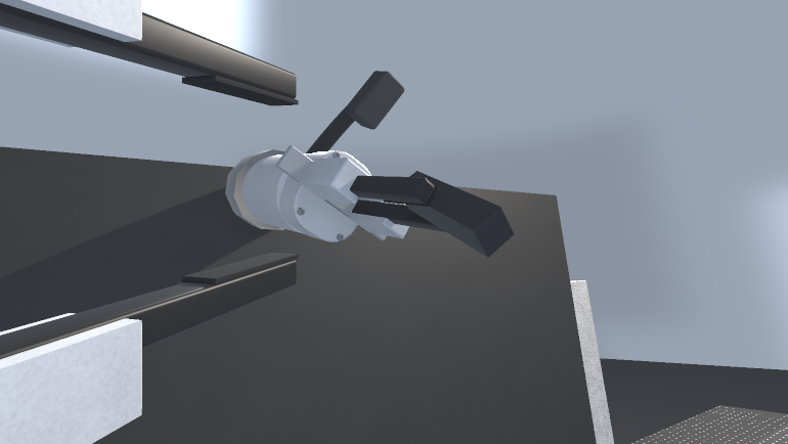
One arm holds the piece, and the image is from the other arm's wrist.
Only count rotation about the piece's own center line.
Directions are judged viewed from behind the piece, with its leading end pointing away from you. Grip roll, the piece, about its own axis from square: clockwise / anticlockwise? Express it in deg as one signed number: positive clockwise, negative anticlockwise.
-17
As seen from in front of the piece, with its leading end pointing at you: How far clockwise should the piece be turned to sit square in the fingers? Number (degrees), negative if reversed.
-17
